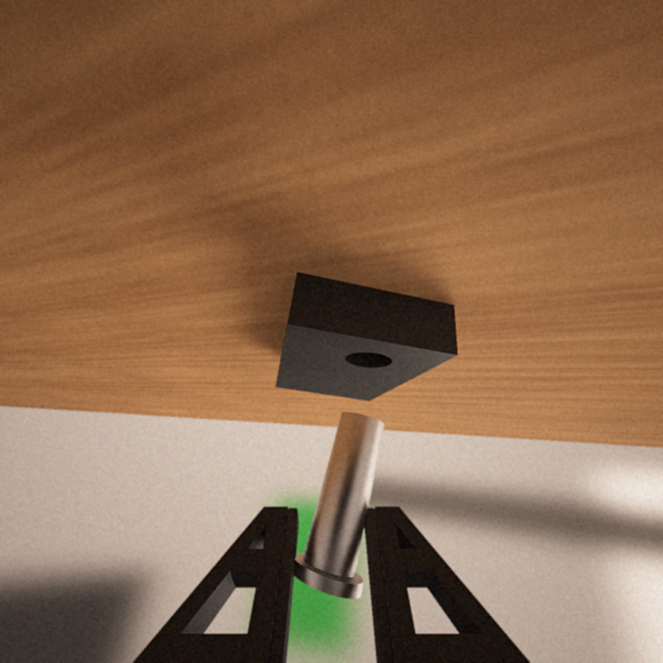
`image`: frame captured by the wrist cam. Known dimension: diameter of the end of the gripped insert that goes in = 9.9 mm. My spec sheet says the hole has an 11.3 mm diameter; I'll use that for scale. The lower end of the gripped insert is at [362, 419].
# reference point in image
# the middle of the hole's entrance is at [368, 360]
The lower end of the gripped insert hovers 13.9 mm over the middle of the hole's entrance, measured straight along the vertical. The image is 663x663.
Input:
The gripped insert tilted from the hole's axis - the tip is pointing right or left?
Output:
right
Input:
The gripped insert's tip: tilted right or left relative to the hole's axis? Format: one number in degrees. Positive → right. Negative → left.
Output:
10
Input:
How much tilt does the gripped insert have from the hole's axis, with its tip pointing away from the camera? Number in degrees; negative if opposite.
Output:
3
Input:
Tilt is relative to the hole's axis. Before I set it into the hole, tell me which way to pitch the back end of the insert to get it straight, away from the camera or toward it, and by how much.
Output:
Away from the camera by 3°
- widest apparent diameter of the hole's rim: 47 px
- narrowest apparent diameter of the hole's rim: 15 px
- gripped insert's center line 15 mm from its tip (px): [345, 492]
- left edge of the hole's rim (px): [345, 358]
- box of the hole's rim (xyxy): [345, 352, 392, 367]
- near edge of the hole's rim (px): [369, 352]
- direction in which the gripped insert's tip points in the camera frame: [0.28, -0.86, 0.43]
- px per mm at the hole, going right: 4.2
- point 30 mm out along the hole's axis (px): [360, 501]
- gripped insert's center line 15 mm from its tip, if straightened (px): [358, 494]
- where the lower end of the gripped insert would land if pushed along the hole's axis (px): [366, 361]
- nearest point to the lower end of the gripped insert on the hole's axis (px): [365, 419]
